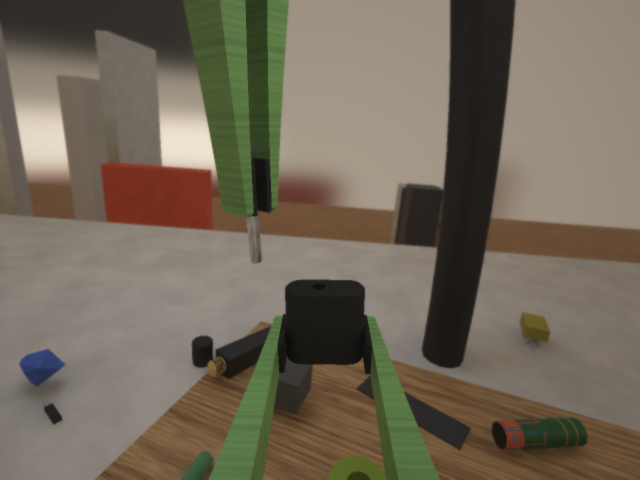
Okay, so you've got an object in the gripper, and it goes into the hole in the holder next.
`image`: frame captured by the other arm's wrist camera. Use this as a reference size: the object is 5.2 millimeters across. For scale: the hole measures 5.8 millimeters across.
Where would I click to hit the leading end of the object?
(256, 261)

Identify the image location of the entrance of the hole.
(318, 286)

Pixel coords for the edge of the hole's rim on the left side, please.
(312, 286)

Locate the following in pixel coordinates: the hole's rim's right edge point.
(325, 286)

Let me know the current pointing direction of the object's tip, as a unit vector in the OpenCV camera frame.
[0.03, 0.94, 0.34]

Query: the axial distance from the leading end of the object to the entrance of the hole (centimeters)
0.74

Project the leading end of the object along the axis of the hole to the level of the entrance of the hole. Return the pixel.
(257, 276)

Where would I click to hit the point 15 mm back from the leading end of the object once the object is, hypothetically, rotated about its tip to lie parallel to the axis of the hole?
(254, 230)

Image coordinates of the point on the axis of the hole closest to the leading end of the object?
(318, 270)

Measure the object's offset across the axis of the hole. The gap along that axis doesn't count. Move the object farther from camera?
No

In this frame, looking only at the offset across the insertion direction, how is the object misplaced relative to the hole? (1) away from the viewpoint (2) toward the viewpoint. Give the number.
1

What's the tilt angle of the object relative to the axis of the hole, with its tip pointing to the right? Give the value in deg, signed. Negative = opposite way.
+2

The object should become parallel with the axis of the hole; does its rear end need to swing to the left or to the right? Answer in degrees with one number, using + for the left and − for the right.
-2

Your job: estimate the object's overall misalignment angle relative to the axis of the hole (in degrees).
2
